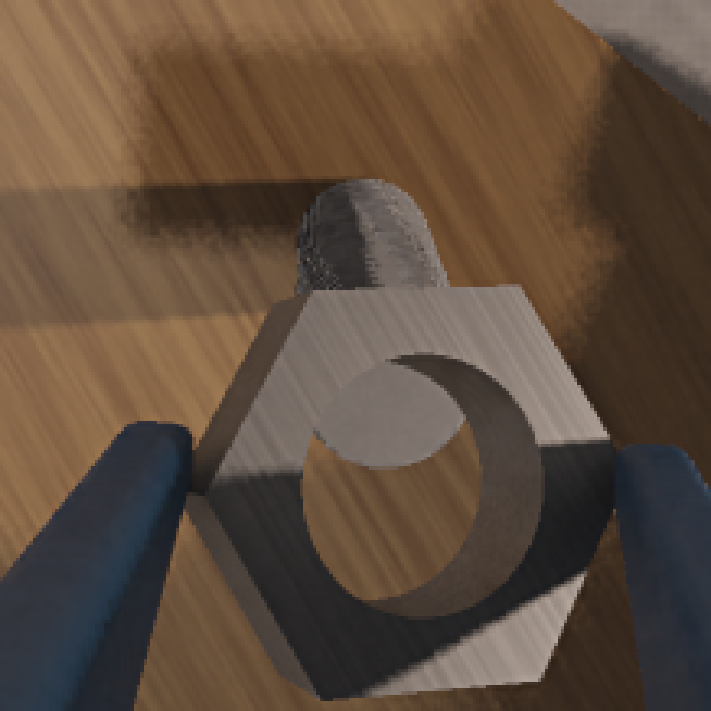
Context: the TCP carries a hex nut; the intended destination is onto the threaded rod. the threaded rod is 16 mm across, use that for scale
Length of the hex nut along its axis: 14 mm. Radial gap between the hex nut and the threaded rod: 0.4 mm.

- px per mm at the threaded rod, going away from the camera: 11.5
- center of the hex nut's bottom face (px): [373, 478]
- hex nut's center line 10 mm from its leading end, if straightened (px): [379, 529]
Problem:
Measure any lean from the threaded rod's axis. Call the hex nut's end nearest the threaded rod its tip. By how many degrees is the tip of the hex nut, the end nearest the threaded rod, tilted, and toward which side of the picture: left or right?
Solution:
15° to the left
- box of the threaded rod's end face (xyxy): [303, 299, 469, 464]
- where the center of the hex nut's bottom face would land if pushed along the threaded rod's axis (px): [362, 393]
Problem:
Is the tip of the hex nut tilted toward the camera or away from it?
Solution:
away
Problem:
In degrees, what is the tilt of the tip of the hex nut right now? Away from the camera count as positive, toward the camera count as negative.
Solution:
+16°
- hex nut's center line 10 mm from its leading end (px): [410, 482]
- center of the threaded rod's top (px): [386, 381]
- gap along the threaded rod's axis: 21.0 mm
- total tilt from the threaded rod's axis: 21 degrees
